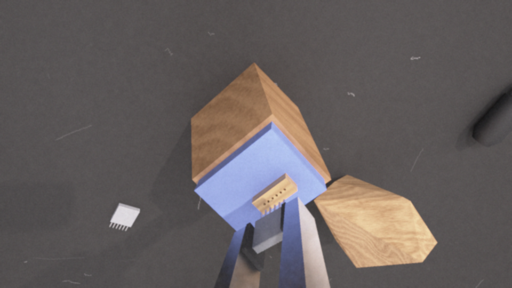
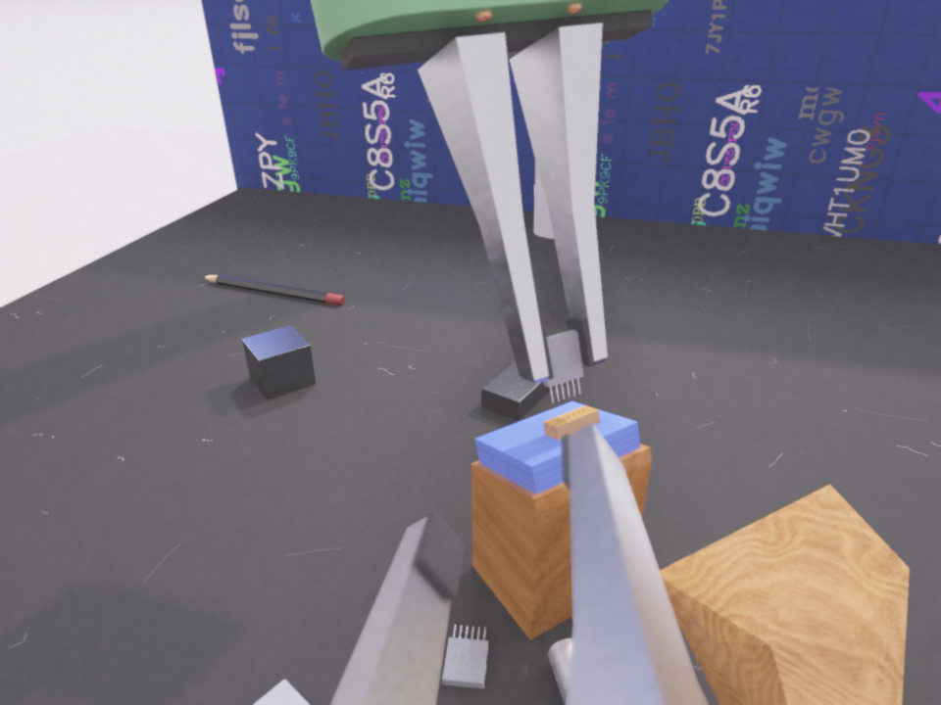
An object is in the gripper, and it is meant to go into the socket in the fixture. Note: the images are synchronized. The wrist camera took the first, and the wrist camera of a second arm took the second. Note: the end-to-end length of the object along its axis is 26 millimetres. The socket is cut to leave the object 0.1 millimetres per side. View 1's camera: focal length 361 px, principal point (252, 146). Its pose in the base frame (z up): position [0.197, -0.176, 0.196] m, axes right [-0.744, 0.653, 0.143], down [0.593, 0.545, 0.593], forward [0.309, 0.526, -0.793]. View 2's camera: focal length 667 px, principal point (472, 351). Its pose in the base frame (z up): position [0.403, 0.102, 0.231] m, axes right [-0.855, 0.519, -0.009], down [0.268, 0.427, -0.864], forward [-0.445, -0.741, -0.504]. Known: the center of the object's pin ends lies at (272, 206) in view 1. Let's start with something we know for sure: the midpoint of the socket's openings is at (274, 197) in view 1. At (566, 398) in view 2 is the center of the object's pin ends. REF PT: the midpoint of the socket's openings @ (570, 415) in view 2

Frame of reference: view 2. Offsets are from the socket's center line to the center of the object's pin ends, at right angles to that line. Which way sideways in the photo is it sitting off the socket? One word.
left
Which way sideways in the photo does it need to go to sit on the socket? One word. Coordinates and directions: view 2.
right
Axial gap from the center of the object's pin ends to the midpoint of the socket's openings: 8 mm
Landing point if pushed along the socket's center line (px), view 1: (272, 198)
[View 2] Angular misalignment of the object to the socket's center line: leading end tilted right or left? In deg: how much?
0.0°
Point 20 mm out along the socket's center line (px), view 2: (563, 368)
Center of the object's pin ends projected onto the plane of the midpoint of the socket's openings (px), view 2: (569, 416)
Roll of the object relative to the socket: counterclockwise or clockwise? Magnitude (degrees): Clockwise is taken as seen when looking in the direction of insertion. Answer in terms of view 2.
5.7° clockwise
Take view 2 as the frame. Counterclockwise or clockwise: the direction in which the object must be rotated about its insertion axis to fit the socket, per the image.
counterclockwise
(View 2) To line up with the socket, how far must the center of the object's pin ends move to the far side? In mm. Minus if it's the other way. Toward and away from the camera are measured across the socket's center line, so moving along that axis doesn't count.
0
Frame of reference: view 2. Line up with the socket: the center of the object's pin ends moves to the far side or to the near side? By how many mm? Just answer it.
0 mm
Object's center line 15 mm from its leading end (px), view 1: (271, 225)
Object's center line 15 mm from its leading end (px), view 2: (561, 362)
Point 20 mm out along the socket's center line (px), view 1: (273, 221)
